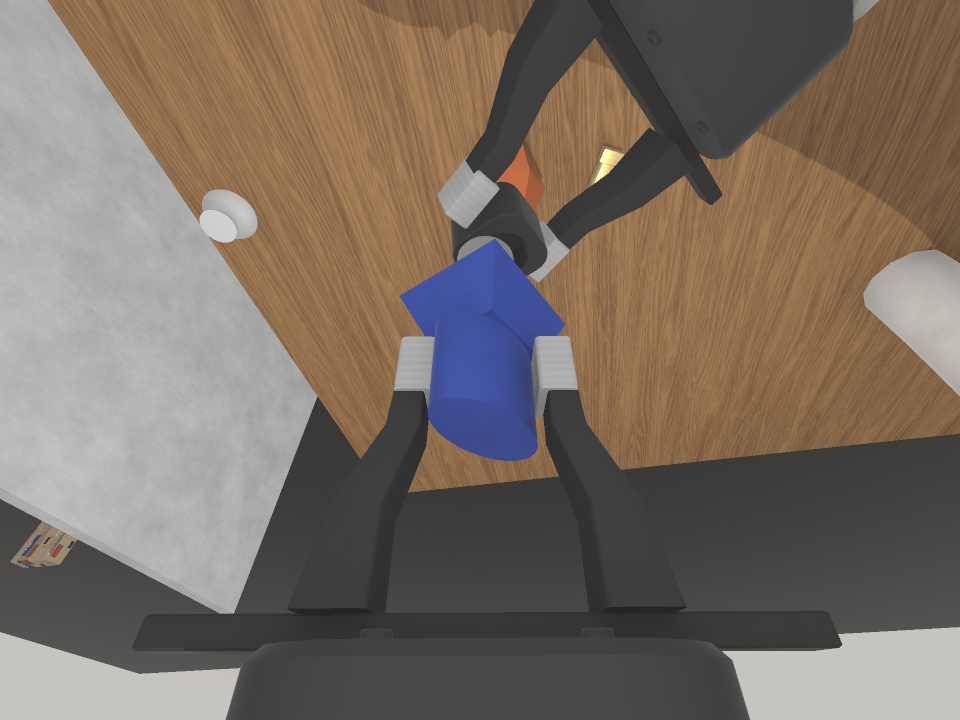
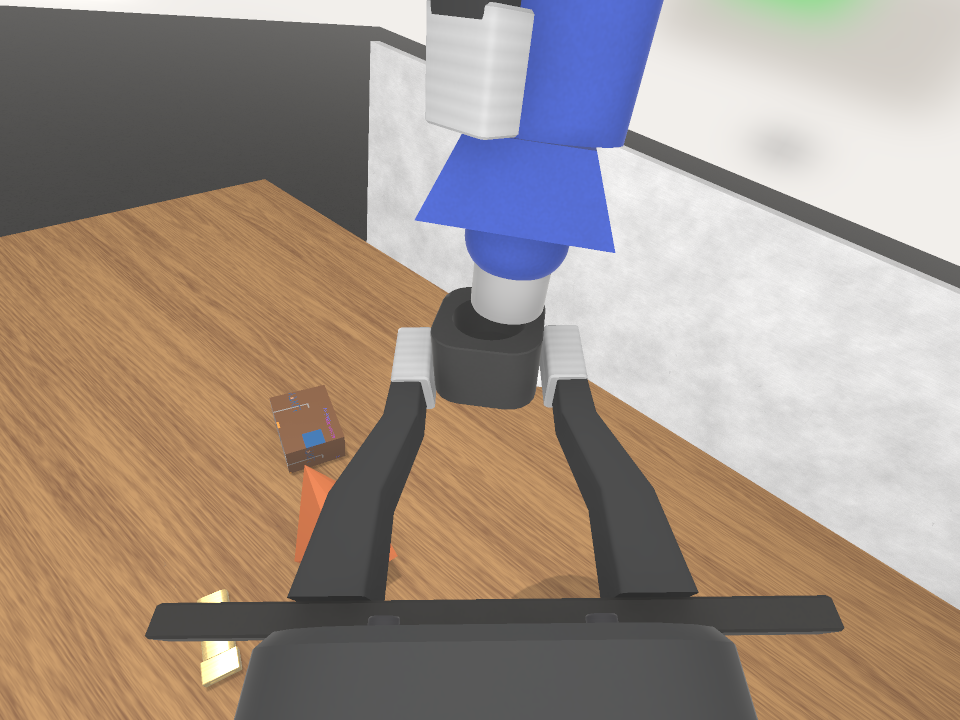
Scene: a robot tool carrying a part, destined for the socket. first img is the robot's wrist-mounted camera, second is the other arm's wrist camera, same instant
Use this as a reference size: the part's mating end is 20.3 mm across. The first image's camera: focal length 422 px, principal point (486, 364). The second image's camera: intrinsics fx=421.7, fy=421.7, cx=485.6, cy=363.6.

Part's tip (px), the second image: (506, 305)
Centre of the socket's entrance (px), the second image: (490, 317)
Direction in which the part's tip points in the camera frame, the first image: [0.00, -0.79, 0.61]

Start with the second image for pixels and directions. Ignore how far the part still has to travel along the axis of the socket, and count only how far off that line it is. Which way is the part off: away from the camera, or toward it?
away

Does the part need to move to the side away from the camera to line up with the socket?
No
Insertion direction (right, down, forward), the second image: [-0.02, 0.75, 0.66]
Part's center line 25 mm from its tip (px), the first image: (485, 307)
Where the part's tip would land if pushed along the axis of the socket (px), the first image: (485, 256)
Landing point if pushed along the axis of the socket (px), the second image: (506, 309)
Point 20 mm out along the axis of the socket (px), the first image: (508, 294)
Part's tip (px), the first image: (485, 258)
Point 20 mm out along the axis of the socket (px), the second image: (492, 248)

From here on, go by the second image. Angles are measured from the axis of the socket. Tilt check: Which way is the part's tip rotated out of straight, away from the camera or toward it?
The tip is rotated 3° toward the camera.

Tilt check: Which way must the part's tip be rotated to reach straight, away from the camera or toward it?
The tip must be rotated 3° away from the camera.
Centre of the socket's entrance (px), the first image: (501, 256)

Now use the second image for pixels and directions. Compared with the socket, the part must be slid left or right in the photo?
Left
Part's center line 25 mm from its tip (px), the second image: (520, 215)

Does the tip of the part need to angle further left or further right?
Further right

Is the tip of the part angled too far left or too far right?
Too far left
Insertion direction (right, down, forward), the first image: [-0.10, -0.80, 0.59]

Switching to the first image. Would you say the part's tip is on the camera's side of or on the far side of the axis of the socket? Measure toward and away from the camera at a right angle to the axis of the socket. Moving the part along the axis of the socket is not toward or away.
Camera's side

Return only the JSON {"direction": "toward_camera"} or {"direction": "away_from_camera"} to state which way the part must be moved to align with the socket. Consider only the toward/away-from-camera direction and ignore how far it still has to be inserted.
{"direction": "away_from_camera"}

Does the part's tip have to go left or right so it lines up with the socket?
Right

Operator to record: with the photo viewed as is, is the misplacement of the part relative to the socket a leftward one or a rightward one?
Leftward
